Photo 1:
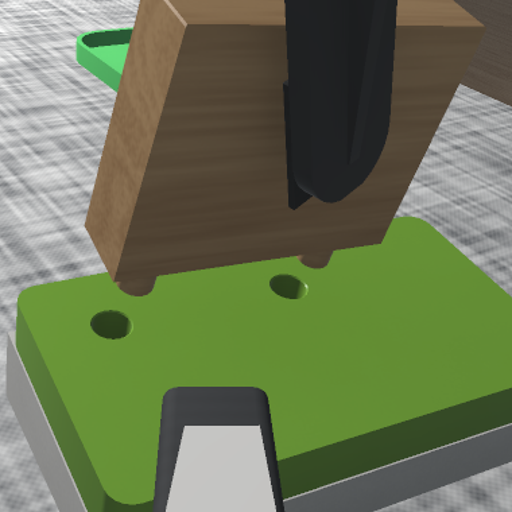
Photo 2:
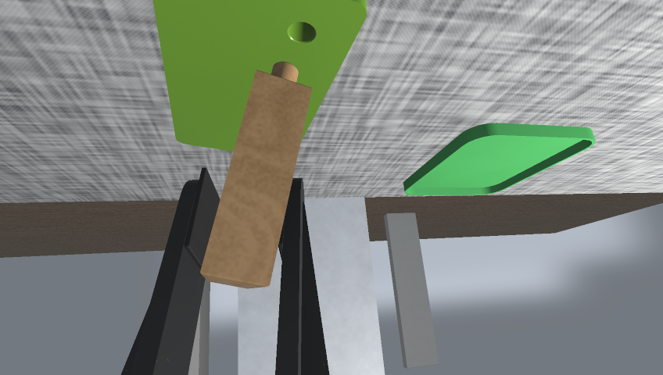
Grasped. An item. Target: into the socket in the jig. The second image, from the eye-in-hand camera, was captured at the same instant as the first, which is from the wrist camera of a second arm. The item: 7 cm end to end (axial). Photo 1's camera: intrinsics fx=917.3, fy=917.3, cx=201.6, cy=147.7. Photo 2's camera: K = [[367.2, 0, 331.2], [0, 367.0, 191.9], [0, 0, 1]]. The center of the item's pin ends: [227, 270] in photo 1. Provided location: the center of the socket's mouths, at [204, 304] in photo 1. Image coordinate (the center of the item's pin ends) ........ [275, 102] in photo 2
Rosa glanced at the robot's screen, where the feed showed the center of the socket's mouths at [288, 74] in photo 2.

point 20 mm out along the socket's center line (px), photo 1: [216, 236]
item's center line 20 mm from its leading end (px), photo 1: [252, 204]
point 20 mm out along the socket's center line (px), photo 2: [284, 118]
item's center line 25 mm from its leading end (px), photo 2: [261, 161]
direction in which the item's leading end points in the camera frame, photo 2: [0.17, -0.94, 0.31]
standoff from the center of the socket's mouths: 12.5 mm
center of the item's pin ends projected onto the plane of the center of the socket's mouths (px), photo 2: [277, 76]
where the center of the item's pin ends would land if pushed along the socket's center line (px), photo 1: [219, 312]
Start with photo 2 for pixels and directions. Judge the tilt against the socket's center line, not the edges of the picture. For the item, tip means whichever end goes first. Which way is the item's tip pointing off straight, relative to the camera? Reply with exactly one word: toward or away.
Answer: toward
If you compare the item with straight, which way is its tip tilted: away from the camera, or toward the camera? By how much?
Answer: Toward the camera, 3 degrees
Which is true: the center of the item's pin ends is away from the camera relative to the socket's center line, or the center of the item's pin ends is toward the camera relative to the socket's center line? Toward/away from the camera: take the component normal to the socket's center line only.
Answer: away
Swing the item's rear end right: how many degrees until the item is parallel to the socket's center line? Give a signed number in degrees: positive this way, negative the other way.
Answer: +8
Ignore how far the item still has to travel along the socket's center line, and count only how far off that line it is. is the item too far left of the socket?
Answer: yes
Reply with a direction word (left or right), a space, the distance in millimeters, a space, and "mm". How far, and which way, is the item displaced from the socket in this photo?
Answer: left 4.0 mm
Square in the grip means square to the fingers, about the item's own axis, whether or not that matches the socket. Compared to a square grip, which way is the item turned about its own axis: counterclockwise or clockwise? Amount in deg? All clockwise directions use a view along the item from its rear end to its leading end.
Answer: 16° clockwise
